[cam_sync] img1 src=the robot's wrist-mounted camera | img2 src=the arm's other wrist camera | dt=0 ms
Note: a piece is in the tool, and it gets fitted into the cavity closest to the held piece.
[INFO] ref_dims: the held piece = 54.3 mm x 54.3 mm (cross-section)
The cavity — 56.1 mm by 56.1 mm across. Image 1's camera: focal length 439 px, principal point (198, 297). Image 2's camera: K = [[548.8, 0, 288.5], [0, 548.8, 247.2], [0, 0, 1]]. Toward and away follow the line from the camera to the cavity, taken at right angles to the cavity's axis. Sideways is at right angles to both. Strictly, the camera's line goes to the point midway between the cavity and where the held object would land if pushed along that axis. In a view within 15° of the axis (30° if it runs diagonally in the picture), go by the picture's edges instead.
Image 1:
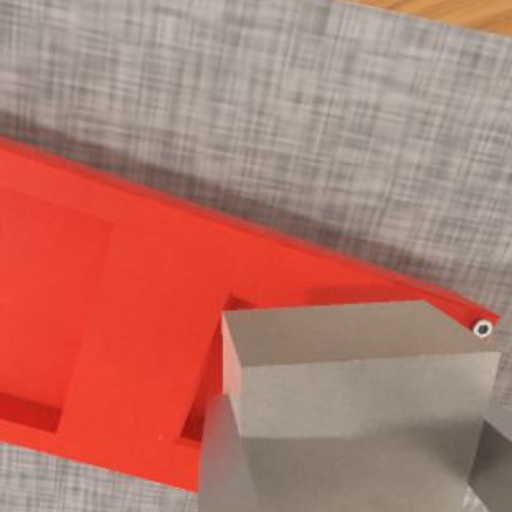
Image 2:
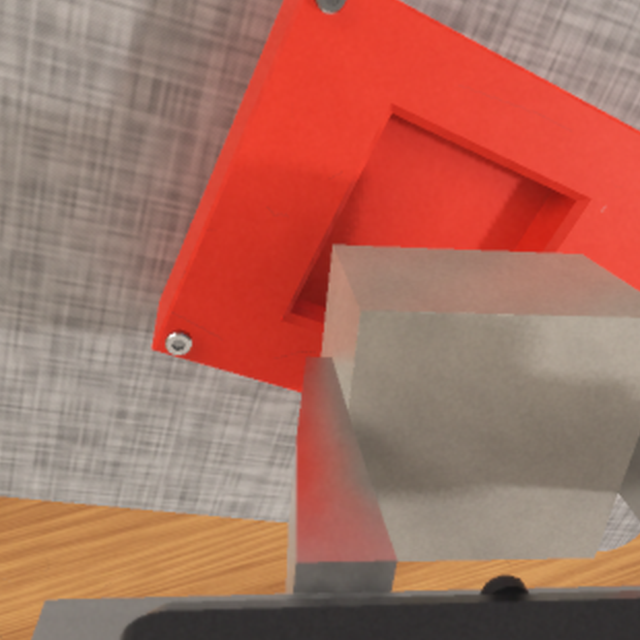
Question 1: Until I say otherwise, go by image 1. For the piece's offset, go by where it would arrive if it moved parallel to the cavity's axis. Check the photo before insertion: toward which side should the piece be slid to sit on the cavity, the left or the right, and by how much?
The left, 10.5 mm
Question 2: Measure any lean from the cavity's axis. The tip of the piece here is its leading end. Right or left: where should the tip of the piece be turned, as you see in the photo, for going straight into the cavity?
right
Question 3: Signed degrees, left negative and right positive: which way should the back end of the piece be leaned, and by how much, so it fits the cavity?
-2°
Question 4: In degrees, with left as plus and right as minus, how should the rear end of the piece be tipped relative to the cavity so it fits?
+2°
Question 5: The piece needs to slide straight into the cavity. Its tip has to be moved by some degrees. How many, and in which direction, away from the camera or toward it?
4 degrees, away from the camera.
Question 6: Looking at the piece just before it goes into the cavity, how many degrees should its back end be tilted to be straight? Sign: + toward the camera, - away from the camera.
+4°
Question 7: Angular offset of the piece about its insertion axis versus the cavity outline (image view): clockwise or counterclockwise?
counterclockwise
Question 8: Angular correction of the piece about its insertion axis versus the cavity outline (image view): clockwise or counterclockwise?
clockwise
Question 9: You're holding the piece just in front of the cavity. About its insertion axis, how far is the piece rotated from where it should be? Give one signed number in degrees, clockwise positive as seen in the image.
-20°
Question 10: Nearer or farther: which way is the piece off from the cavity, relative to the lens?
Nearer
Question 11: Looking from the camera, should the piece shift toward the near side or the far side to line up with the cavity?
Far side
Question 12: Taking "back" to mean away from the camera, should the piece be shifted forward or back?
back
